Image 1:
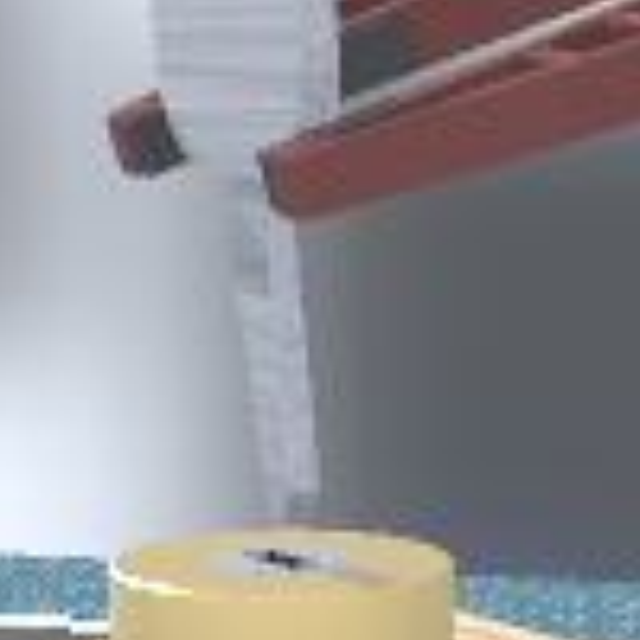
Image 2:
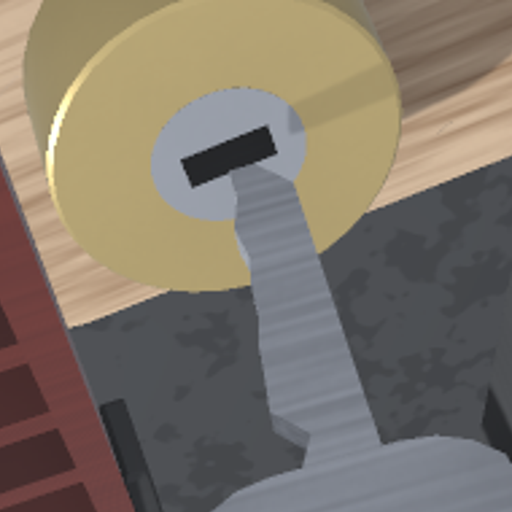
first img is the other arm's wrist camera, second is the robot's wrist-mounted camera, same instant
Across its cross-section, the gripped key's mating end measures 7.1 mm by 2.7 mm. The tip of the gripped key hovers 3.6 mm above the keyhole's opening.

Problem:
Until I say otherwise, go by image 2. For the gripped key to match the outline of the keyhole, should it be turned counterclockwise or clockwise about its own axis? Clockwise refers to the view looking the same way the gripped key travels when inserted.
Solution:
Counterclockwise
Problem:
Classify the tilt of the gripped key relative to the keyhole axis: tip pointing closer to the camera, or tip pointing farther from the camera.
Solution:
Closer
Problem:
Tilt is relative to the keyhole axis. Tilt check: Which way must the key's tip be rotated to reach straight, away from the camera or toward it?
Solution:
The tip must be rotated 5° away from the camera.
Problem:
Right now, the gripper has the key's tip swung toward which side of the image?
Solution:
Right
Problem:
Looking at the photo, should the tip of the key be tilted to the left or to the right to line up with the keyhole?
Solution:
To the left.
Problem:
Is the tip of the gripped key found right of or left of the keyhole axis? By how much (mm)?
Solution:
0.5 mm right
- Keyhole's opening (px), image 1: (282, 560)
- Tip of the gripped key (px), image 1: (289, 519)
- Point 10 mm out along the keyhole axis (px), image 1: (280, 445)
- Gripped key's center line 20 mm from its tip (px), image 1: (266, 287)
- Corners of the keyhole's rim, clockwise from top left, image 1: (242, 555), (273, 551), (322, 565), (291, 569)
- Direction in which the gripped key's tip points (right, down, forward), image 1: [0.08, 0.96, 0.28]
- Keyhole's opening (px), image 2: (229, 156)
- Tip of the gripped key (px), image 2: (244, 179)
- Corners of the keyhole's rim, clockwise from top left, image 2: (179, 159), (267, 124), (278, 153), (191, 188)
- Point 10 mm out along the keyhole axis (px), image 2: (258, 239)
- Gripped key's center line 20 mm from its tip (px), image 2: (305, 372)
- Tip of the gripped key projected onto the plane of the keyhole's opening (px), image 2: (233, 150)
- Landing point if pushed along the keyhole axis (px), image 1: (289, 560)
